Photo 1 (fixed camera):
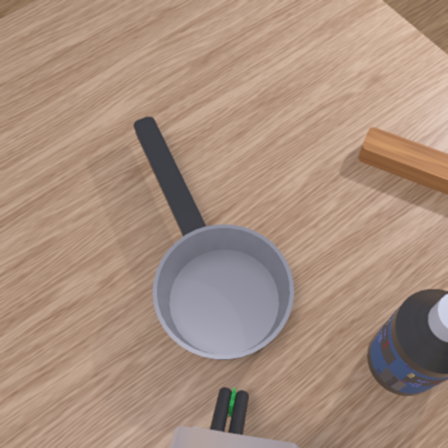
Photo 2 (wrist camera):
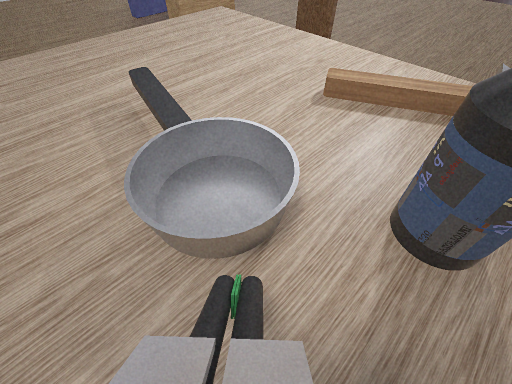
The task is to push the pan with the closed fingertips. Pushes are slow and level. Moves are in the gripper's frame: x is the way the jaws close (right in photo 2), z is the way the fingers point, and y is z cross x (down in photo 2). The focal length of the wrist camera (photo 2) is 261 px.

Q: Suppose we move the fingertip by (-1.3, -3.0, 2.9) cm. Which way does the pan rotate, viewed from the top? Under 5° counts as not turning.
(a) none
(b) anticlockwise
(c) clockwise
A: a

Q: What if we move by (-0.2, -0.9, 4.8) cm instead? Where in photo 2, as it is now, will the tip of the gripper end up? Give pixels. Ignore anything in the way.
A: (242, 243)

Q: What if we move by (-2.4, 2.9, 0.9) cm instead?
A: (194, 329)

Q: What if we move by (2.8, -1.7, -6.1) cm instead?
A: (325, 317)
